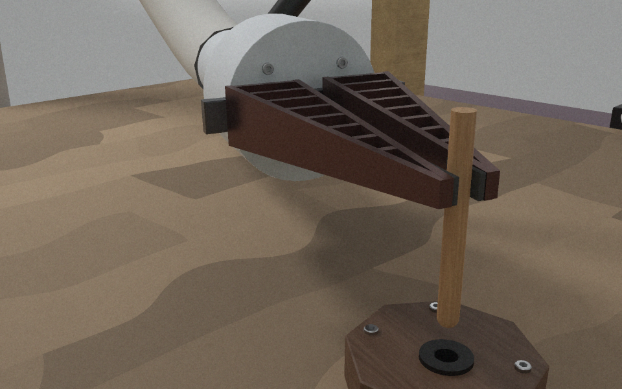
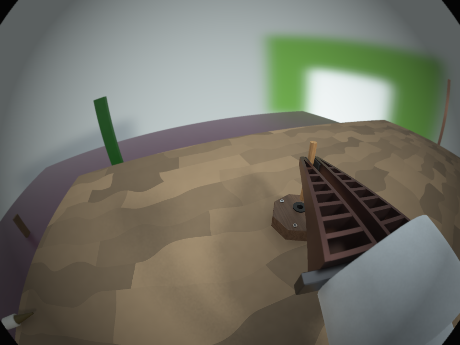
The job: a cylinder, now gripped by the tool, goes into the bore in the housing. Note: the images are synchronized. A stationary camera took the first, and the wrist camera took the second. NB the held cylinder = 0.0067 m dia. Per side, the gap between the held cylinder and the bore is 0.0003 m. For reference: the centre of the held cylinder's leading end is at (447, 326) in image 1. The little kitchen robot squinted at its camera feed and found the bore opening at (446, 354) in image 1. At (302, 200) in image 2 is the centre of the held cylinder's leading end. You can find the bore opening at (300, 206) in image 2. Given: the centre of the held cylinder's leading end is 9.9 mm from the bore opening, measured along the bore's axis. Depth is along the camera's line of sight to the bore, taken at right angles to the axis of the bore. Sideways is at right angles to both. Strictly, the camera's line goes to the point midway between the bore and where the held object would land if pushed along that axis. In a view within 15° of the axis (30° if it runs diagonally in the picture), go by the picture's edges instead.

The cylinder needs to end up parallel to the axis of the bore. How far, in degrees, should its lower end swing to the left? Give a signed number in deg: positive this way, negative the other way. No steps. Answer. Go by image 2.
-1
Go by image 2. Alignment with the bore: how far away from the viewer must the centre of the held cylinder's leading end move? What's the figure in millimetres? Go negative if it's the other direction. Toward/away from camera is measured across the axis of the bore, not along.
0.5
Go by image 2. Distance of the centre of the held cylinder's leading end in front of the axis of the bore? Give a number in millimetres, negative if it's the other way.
0.5
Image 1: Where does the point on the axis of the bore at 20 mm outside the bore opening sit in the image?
(451, 298)
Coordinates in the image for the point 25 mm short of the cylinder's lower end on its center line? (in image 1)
(453, 252)
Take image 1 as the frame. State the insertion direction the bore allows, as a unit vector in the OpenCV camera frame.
[0.00, 0.93, 0.36]
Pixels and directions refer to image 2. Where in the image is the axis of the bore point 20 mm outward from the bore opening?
(303, 192)
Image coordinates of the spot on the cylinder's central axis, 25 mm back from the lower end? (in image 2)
(306, 181)
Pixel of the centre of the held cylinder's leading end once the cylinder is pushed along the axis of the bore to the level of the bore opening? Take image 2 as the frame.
(300, 206)
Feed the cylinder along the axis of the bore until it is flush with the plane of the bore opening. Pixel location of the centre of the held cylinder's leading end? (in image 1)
(444, 353)
